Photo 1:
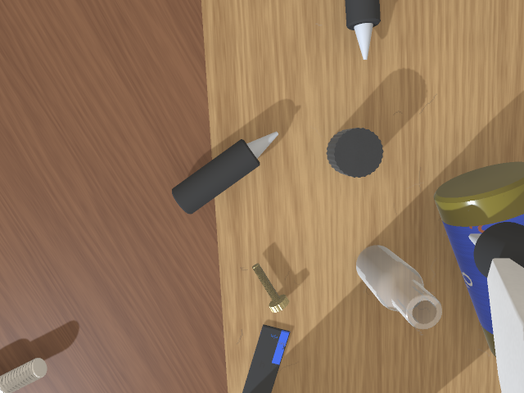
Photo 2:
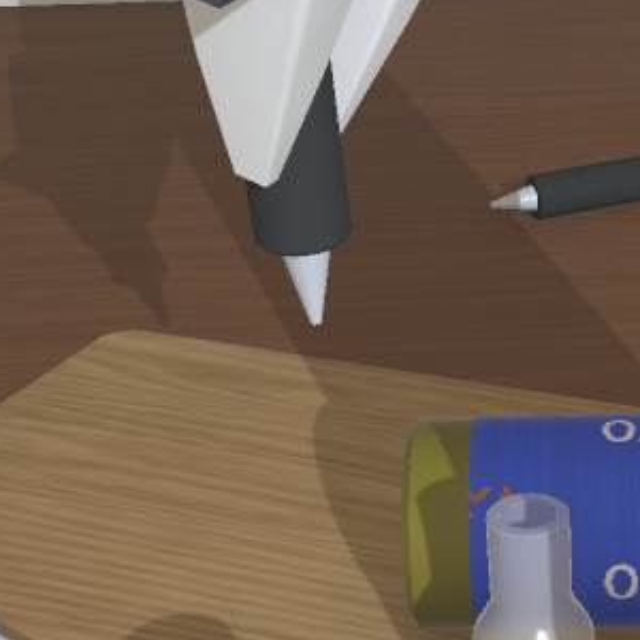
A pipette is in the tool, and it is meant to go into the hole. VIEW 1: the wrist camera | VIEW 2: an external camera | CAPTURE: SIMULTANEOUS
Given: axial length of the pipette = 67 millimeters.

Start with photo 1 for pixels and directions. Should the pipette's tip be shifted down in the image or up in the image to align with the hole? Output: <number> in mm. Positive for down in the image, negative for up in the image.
42.6

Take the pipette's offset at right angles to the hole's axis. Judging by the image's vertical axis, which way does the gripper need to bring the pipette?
Down

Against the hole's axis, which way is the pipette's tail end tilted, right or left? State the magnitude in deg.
left, 3°

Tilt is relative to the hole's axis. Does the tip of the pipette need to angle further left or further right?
Further left

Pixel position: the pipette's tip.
(471, 236)

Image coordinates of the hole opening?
(424, 312)

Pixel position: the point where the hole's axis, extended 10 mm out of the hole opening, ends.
(435, 322)

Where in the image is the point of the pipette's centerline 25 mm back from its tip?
(519, 258)

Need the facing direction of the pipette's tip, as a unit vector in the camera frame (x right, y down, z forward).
[0.01, -0.13, 0.99]

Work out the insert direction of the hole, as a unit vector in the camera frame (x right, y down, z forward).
[-0.04, -0.13, 0.99]

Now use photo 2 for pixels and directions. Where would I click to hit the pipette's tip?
(316, 322)

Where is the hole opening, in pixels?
(527, 513)

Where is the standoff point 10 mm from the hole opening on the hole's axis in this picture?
(525, 468)

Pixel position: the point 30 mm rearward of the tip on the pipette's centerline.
(295, 176)

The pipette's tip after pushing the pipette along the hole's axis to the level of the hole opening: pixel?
(333, 477)

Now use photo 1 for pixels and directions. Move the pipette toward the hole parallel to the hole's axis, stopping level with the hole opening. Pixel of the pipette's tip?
(426, 217)
